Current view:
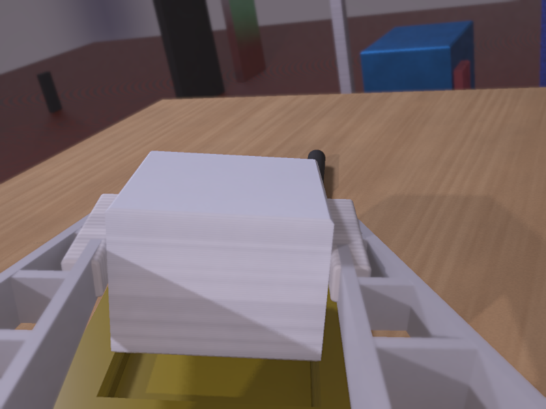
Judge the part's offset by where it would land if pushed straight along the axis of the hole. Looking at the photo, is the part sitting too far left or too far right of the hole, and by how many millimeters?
Too far right, 1 mm
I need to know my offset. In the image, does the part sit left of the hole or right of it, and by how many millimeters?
Right of it, 1 mm
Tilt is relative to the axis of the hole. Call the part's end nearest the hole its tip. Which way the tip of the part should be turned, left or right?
It should be turned to the right.
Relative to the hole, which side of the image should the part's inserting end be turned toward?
Right
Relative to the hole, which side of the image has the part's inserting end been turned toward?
Left
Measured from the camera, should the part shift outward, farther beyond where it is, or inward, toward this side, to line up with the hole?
Outward
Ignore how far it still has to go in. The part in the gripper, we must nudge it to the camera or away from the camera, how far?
Away from the camera, 2 mm.
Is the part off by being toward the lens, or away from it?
Toward the lens, 2 mm.
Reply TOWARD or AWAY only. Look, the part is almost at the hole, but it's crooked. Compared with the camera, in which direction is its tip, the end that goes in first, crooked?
TOWARD
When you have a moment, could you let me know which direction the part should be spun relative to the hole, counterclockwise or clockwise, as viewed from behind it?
Clockwise
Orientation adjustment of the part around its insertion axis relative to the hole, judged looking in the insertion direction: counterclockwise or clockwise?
clockwise
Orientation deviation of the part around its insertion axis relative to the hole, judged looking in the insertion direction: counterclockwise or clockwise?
counterclockwise
